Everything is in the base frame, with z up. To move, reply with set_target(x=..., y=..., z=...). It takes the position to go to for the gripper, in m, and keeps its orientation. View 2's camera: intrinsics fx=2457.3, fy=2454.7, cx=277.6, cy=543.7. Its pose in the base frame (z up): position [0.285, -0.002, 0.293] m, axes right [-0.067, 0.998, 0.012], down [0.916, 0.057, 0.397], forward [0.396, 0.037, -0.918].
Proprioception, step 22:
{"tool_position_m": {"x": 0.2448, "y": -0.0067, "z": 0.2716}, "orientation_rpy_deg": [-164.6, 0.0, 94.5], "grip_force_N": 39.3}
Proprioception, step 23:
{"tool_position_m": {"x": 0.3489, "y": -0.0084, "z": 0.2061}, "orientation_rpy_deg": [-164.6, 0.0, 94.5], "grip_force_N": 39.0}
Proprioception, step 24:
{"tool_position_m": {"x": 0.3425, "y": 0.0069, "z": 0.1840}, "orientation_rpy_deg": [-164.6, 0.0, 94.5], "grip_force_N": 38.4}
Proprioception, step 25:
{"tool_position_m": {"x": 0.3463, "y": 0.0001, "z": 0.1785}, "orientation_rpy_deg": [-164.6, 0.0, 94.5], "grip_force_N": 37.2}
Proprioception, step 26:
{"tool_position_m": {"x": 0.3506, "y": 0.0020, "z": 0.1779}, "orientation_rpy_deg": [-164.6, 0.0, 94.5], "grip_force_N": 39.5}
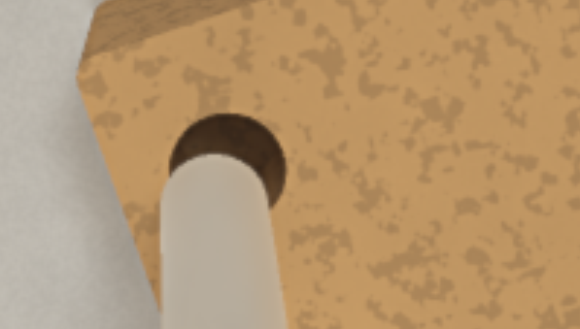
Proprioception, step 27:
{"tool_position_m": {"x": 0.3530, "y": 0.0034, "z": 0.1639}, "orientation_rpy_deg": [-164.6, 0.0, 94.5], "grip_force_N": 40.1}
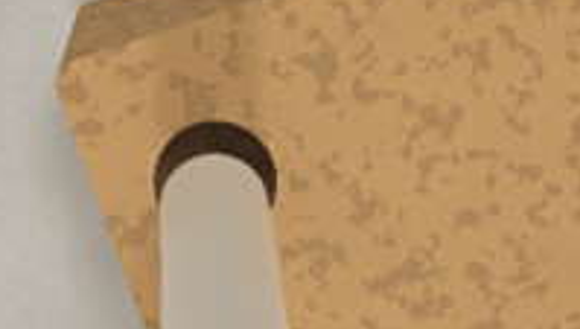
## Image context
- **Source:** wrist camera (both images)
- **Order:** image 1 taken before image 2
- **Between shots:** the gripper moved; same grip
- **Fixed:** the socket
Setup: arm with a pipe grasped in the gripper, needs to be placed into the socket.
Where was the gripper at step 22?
{"x": 0.2448, "y": -0.0067, "z": 0.2716}
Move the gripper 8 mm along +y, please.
set_target(x=0.3530, y=0.0114, z=0.1639)
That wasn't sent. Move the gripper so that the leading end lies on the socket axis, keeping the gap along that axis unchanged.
set_target(x=0.3522, y=0.0034, z=0.1639)
